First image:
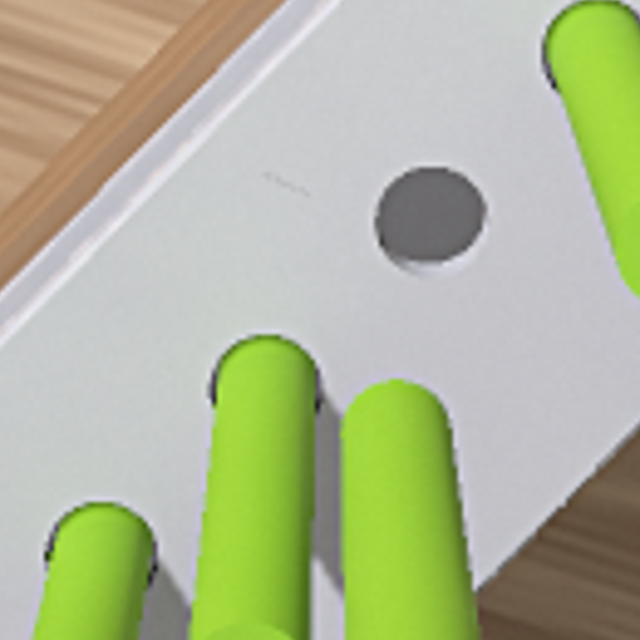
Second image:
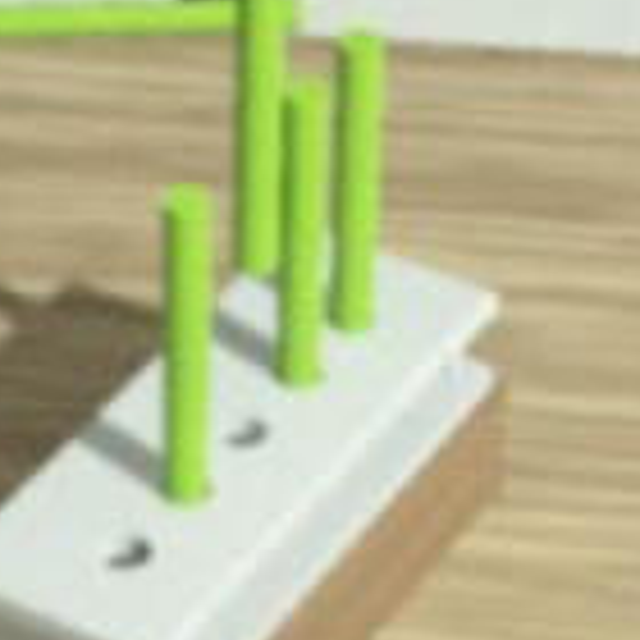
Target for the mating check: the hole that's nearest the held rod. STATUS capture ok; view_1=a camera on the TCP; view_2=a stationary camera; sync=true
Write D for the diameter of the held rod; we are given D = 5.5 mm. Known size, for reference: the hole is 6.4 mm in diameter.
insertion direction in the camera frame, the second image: [0.02, 0.86, 0.51]
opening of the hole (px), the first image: (431, 222)
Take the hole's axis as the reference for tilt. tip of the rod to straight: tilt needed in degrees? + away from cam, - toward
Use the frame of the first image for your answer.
-2°
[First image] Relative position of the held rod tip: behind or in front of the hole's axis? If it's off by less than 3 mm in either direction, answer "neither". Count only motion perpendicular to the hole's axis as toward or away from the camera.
behind
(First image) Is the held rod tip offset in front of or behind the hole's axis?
behind
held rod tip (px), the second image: (254, 262)
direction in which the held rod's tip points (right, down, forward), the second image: [0.02, 0.84, 0.54]
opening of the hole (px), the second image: (242, 430)
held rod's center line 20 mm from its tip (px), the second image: (257, 126)
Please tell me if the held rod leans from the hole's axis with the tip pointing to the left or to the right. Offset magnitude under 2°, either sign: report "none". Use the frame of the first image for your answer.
none
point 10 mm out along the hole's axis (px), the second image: (243, 364)
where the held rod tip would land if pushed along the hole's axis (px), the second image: (251, 401)
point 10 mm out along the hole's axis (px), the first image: (437, 270)
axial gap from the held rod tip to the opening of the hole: 20.9 mm
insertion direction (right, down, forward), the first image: [0.00, -0.06, 1.00]
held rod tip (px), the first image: (396, 434)
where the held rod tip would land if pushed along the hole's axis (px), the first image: (388, 316)
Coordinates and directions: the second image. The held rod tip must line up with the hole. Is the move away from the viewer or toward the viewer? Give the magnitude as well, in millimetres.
toward, 5.8 mm
